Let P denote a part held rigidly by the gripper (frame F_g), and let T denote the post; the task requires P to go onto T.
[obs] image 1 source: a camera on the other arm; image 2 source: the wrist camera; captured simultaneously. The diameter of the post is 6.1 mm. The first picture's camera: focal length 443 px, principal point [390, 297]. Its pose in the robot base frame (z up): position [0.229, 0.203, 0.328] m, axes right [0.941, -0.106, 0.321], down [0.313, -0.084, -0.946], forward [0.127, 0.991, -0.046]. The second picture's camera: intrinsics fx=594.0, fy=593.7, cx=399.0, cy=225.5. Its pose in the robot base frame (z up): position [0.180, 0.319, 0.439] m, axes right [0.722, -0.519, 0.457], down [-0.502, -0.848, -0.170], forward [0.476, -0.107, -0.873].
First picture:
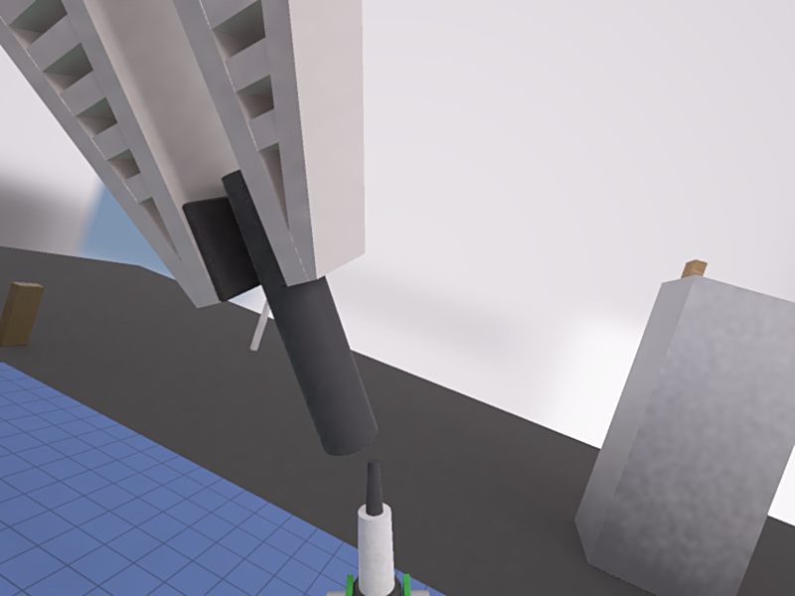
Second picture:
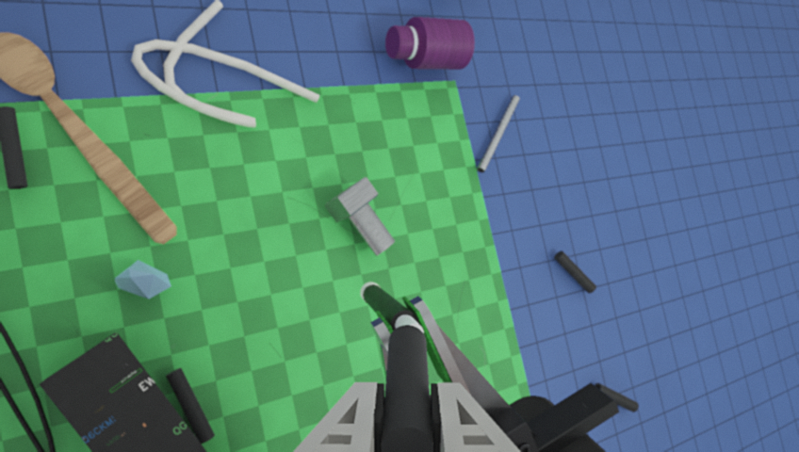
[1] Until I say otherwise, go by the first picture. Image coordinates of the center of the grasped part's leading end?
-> [351, 439]

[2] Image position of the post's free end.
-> [373, 461]

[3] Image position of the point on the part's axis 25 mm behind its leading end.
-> [301, 301]

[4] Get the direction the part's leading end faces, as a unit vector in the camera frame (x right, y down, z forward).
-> [0.29, 0.93, 0.21]

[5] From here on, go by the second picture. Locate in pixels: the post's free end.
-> [420, 339]

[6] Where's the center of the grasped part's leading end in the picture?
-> [407, 341]

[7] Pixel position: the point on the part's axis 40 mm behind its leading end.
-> [407, 431]

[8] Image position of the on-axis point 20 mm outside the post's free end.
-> [439, 356]

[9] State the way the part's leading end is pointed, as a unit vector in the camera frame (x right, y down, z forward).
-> [0.01, -0.25, 0.97]

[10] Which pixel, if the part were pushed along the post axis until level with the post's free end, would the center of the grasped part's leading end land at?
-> [405, 339]

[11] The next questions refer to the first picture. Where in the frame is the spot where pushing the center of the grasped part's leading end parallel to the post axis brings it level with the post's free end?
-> [351, 456]

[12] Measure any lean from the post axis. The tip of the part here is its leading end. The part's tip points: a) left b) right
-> b

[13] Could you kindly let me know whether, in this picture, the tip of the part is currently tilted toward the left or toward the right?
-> The tip is tilted toward the right.

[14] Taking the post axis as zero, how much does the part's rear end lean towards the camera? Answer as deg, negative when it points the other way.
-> 6.4

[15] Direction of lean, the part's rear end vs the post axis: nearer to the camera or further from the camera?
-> nearer

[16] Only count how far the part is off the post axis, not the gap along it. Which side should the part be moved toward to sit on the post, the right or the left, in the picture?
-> right

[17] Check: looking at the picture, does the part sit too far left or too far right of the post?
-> Too far left

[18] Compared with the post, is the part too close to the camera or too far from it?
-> Too far

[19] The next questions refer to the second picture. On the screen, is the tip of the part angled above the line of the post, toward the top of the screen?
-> Yes
